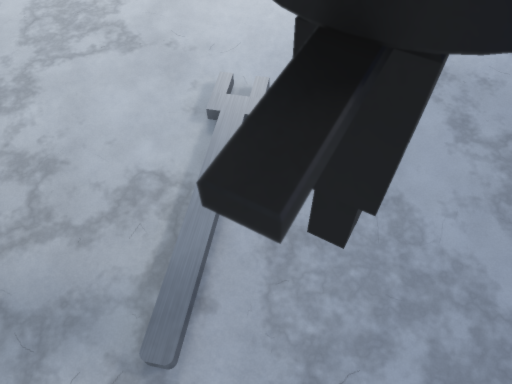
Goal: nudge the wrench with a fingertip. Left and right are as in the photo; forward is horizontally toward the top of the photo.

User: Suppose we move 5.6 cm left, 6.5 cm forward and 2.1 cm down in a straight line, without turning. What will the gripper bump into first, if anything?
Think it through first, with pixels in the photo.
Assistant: Path of the gripper's tip: (339, 214) to (212, 128)
Height above the table: 5.5 cm to 3.4 cm
Nothing is in the way.
Answer: Nothing
